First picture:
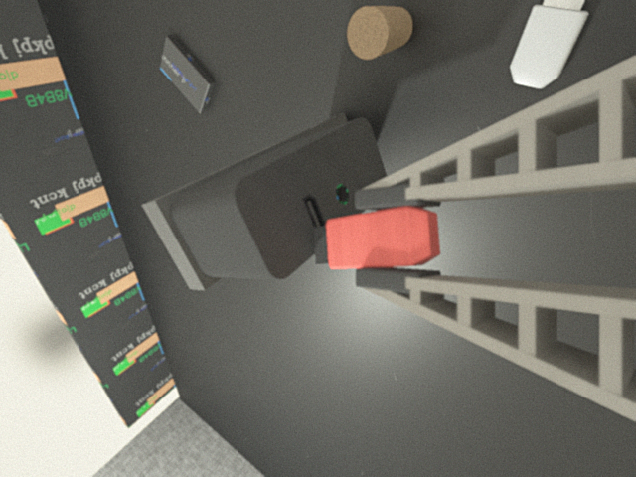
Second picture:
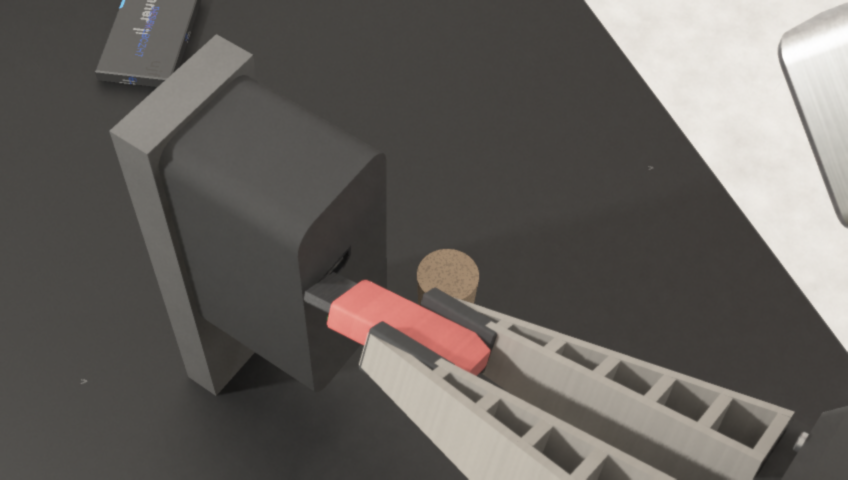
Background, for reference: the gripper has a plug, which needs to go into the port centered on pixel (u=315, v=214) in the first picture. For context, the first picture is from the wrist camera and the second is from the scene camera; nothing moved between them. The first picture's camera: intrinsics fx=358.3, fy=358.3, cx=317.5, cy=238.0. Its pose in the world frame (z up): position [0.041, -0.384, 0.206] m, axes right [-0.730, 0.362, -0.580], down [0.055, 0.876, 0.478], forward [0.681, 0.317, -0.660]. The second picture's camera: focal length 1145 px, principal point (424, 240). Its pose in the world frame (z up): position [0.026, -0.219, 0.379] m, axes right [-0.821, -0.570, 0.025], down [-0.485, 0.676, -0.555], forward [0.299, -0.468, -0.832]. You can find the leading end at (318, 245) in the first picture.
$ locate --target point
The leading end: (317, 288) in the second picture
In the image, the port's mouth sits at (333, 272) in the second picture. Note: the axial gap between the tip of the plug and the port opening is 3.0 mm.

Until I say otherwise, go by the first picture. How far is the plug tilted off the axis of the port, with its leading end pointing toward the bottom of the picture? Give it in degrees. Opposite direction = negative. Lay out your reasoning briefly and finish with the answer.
Leading end at (318, 245)
30 mm back along its center line: (380, 239)
If it were straight, that would be at (385, 242)
The difference has a component of 3.6 px toward the top of the picture
At about 3.06 px/mm, that's 3.6 / 3.06 = 1.2 mm
Its rear end leans asin(1.2 / 30) = 2° that way, so its leading end points toward the bottom of the picture
So: 2

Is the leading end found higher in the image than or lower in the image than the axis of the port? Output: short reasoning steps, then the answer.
Leading end at (318, 245), port at (315, 214)
Gap along the axis ≈ 3.0 mm
Pushed straight in, it lands at (313, 246)
Its miss has a component of 31.7 px toward the bottom of the picture
Scale that way ≈ 2.54 px/mm
Offset = 31.7 / 2.54 = 12.5 mm
So: lower

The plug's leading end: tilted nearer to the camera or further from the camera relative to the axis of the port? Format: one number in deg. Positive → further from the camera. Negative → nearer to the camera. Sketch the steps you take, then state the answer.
If it were straight, the plug would be seen about 47° from end-on
It's seen about 42° from end-on
Its rear end leans 47 - 42 = 5° nearer to the camera, so its leading end points further from the camera
So: 5

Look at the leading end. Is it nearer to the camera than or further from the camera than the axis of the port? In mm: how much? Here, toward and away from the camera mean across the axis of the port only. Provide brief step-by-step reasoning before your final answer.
The first picture: leading end at (318, 245), port at (315, 214)
The second picture: leading end at (317, 288), port at (333, 272)
Let g be the gap along the axis, d the offset away from the first picture's camera, and s the offset downward in the first picture
s ≈ 12.5 mm
In the first picture it looks -0.5 mm out along the axis: 0.73 g + 0.68 d - 0.04 s = -0.5
In the second picture it looks 5.8 mm across the axis (down is positive): 0.76 d + 0.65 s = 5.8
Solving: g = 2.8 mm, d = -3.1 mm
So: 3.1 mm nearer

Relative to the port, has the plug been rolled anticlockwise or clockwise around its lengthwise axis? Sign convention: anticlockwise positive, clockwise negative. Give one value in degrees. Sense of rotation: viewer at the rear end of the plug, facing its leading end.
-29

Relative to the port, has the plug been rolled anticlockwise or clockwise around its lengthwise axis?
clockwise

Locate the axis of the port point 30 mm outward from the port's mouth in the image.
(379, 205)

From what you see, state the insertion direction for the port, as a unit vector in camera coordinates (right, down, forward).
[-0.73, 0.05, 0.68]

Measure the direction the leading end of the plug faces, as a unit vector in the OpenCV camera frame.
[-0.66, 0.09, 0.74]

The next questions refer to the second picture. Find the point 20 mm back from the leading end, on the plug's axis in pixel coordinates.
(380, 319)

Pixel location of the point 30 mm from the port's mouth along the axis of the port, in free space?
(421, 327)

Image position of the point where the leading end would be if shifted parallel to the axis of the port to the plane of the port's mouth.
(309, 282)

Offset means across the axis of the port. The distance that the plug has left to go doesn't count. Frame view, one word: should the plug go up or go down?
up

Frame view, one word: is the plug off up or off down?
down

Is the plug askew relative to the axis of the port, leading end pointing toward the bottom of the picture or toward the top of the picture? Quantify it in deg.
5° down

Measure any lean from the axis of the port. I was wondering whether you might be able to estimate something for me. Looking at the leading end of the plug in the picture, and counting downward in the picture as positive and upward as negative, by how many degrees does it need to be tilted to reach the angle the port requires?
-5°
